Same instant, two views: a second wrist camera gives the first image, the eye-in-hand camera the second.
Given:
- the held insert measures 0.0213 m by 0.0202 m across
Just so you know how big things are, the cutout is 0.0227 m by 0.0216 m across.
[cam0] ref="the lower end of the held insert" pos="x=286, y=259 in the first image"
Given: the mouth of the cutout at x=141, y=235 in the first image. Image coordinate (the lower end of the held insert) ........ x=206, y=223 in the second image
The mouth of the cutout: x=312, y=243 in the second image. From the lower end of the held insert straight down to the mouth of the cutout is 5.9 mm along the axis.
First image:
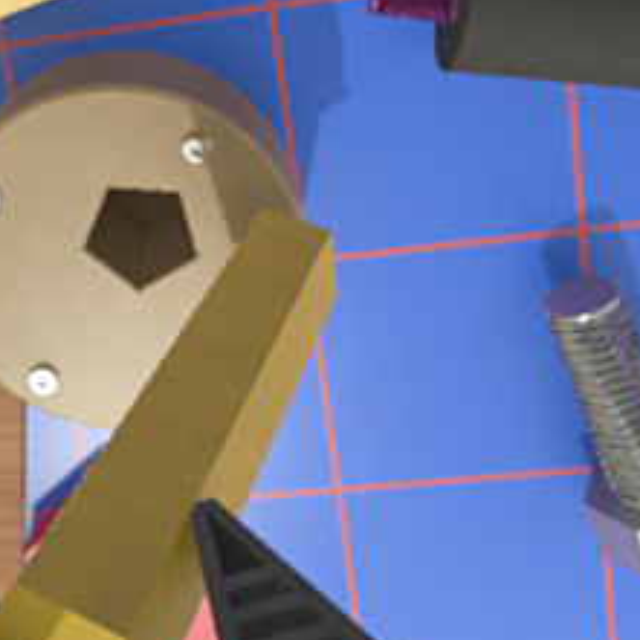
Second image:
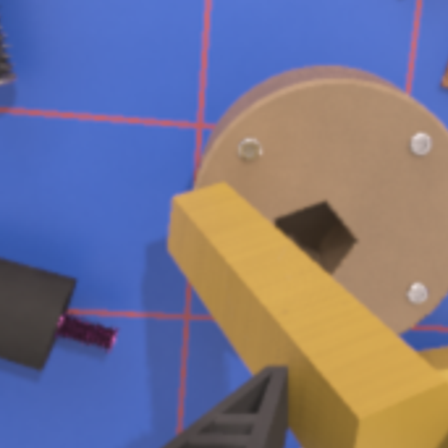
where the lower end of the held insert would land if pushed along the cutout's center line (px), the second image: x=207, y=215
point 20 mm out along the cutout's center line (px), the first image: x=134, y=280
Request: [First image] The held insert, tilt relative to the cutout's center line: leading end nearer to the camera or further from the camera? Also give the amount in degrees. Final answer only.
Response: 3° nearer
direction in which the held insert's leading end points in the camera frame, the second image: [-0.42, -0.23, 0.88]
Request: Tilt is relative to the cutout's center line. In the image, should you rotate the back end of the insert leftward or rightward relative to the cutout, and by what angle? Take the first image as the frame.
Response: Rightward, 18°
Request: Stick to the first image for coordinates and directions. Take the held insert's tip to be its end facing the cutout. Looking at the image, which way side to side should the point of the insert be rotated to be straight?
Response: Left
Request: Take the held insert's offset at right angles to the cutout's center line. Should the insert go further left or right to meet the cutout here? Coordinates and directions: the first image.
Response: left
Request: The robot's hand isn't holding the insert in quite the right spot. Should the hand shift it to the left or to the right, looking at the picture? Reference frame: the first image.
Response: It should shift it to the left.
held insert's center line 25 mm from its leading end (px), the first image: x=250, y=325
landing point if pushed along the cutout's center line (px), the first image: x=284, y=246
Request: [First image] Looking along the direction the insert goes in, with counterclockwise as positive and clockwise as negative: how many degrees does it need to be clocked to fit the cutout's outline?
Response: 9°
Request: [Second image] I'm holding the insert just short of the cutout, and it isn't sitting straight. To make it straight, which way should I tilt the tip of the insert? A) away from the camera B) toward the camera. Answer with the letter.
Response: A
